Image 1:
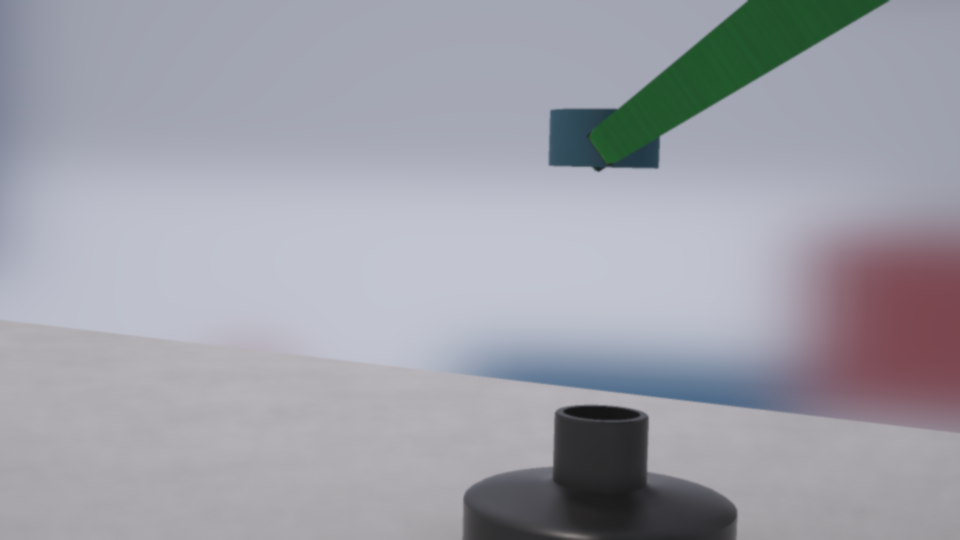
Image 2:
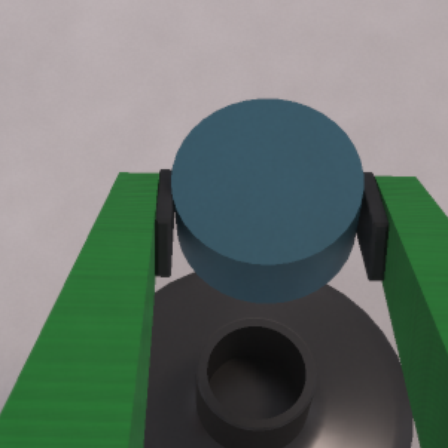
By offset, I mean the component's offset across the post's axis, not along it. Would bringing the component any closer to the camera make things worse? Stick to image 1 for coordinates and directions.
Yes

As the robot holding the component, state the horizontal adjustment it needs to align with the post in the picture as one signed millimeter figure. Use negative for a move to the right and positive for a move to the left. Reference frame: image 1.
-1.6 mm

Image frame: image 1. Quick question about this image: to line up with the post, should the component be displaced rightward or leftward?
It should be displaced rightward.

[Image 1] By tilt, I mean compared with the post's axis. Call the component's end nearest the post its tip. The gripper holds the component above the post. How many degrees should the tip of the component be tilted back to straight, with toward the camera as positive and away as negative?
+2.7°
